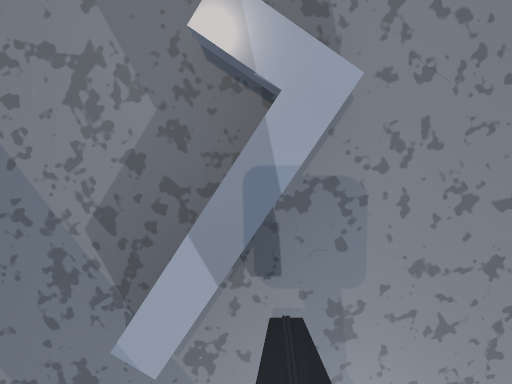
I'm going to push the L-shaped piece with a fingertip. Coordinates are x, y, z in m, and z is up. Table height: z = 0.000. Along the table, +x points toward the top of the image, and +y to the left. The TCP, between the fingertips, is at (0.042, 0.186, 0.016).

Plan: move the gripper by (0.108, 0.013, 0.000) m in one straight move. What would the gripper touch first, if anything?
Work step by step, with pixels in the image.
Path of the gripper's tip: (285, 330) to (251, 26)
Height above the table: 0.016 m to 0.016 m
After 0.036 m, a finger hits the L-shaped piece at (254, 233).
Answer: The L-shaped piece

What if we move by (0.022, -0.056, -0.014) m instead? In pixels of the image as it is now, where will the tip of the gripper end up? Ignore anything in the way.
(423, 262)
